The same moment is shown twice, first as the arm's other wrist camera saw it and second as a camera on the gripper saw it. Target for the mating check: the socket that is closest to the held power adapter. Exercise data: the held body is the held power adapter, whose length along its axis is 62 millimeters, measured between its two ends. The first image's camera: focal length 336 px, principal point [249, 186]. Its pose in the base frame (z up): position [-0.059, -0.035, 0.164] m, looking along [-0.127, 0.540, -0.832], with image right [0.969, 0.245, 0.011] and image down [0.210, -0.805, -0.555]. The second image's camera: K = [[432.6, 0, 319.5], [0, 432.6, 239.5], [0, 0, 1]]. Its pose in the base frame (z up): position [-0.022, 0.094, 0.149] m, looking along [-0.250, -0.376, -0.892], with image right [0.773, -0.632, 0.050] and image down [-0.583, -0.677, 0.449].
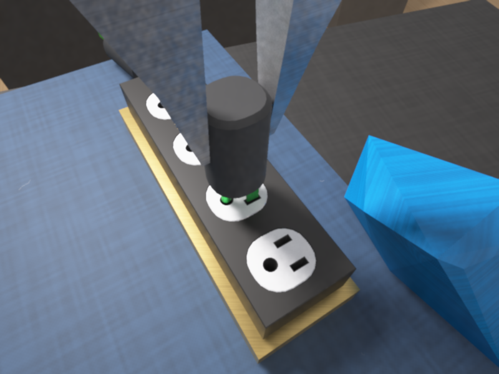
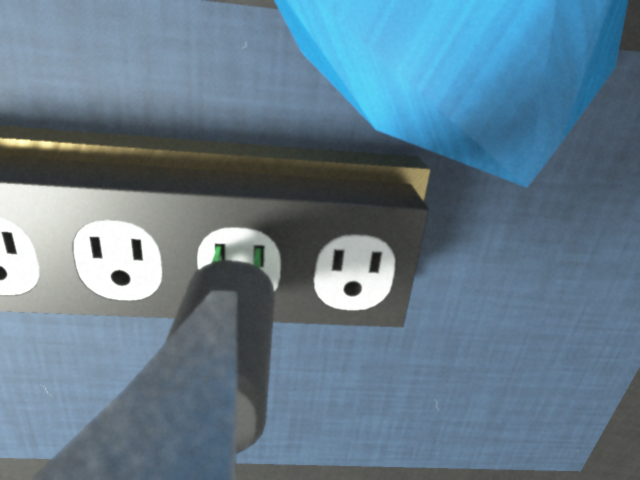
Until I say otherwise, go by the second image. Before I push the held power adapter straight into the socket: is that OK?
Yes. It's lined up and straight, so push it straight in.
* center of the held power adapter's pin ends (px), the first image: [236, 193]
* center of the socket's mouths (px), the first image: [236, 194]
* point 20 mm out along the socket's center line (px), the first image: [236, 170]
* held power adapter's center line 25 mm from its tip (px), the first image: [235, 163]
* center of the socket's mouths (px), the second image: [239, 268]
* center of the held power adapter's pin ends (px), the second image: [238, 268]
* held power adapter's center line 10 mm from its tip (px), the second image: [234, 285]
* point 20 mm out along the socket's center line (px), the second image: [231, 303]
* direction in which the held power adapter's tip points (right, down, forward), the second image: [-0.05, -0.45, 0.89]
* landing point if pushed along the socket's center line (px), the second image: [238, 268]
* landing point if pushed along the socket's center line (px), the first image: [236, 194]

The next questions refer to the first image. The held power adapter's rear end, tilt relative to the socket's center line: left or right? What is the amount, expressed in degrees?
0°
